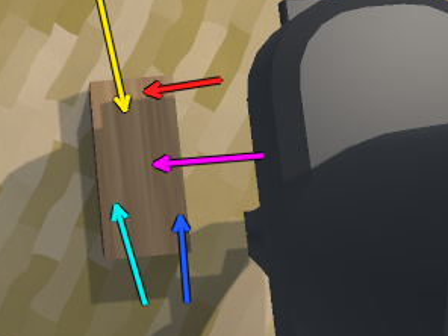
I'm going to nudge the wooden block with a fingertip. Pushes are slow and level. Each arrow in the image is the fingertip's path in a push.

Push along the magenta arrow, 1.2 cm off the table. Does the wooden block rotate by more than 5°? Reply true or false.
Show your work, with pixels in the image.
The push goes from (261, 155) to (155, 164).
In the image, it goes mostly left.
The center of mass is at (136, 166).
The push's line passes through the center of mass.
Pushing left, through the center of mass, slides it with almost no turn.
Answer: false
